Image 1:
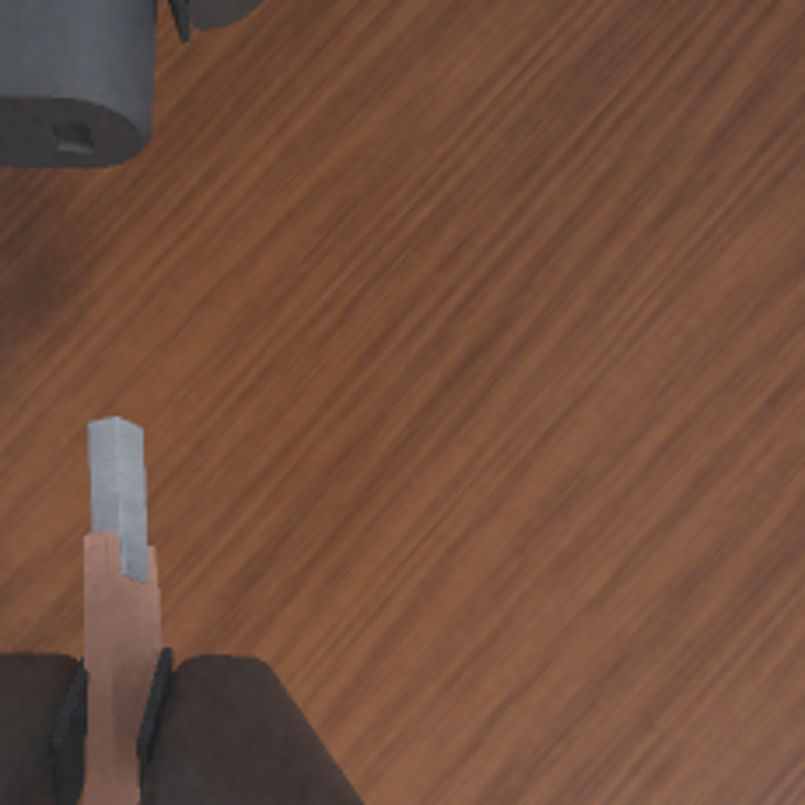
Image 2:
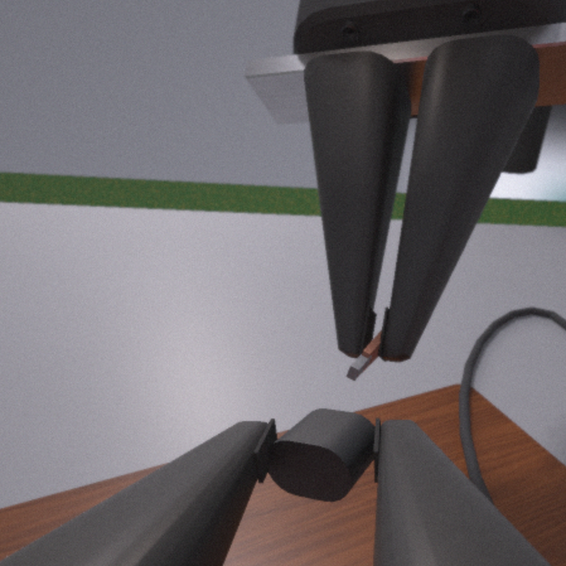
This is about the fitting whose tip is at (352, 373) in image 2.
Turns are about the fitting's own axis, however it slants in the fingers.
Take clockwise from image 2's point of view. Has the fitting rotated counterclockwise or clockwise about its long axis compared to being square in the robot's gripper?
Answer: Clockwise

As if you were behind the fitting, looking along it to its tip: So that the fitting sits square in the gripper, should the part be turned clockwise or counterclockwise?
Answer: Clockwise

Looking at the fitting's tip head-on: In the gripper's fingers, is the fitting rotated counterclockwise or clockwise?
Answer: Clockwise
